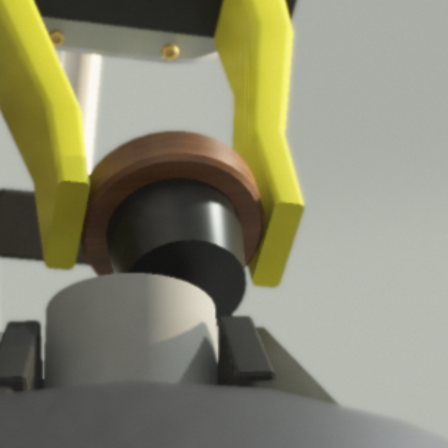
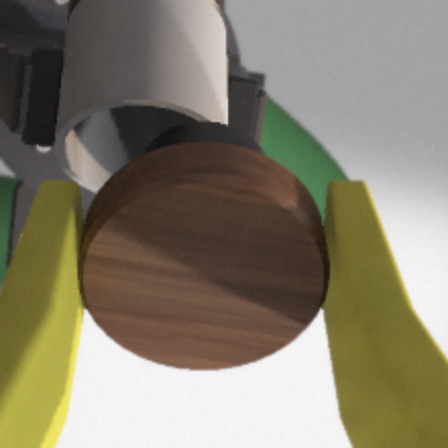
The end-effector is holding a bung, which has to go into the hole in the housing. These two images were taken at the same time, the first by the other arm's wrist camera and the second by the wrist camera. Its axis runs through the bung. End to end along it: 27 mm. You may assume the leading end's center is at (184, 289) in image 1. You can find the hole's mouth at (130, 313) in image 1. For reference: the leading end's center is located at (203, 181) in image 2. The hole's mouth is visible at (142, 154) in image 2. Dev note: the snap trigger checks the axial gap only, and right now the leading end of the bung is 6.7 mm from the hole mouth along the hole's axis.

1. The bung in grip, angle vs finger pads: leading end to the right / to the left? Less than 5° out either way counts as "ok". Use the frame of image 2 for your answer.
ok
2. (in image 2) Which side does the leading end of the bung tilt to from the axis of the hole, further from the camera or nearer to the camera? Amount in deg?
22.5° further
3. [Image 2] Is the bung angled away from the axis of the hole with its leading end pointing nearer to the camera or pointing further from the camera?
further
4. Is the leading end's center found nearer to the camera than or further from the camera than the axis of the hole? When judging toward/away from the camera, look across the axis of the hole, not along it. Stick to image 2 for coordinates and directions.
nearer
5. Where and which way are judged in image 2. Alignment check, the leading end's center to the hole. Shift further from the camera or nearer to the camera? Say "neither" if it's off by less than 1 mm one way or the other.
further
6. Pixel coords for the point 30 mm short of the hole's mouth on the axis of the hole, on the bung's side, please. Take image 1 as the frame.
(129, 172)
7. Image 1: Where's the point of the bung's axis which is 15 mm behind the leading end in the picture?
(174, 239)
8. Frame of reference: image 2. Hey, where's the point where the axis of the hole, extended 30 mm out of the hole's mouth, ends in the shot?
(136, 312)
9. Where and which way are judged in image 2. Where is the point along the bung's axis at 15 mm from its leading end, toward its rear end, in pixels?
(203, 234)
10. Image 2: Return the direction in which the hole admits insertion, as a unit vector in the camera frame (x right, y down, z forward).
[0.00, -0.84, 0.54]
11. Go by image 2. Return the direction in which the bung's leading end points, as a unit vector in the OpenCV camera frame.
[0.00, -0.57, 0.82]
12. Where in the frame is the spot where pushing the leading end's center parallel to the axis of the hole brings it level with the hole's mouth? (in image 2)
(203, 148)
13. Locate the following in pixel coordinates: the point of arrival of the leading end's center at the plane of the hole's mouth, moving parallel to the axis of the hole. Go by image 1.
(186, 322)
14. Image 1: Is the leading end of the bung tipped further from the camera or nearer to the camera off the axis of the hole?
nearer
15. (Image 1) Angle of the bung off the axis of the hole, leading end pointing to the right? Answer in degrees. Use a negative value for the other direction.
+5.3
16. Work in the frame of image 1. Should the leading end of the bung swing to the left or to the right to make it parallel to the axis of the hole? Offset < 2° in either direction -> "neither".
left
